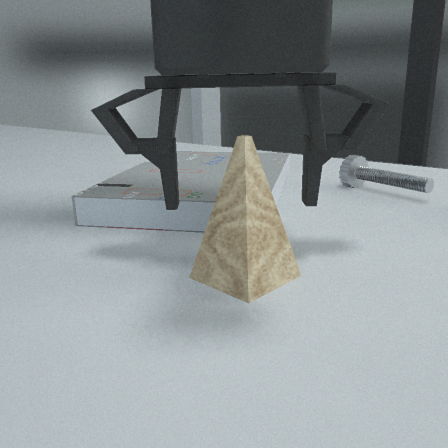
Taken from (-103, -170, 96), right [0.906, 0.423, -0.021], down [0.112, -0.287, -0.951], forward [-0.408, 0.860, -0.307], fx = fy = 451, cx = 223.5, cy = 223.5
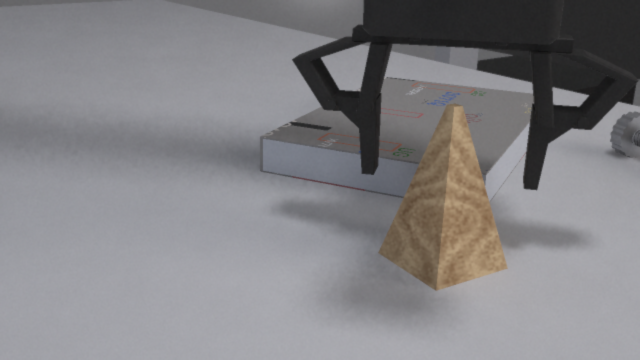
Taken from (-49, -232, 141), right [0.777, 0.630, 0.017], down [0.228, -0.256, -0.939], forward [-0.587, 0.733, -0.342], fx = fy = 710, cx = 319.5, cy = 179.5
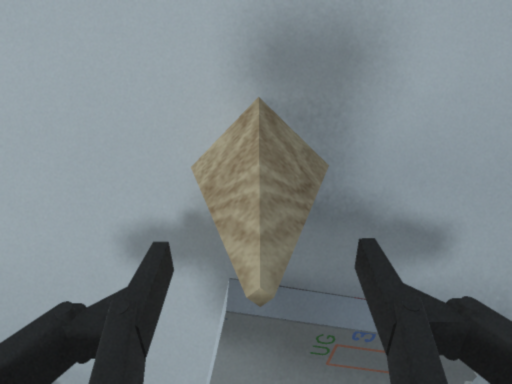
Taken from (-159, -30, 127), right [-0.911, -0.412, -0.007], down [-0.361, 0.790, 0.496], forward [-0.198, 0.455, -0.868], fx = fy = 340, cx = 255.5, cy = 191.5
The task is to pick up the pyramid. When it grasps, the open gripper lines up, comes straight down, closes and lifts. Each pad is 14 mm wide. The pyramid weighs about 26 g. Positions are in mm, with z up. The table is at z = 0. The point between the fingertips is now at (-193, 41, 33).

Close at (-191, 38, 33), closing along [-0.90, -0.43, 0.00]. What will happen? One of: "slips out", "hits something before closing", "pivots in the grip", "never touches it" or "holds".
slips out
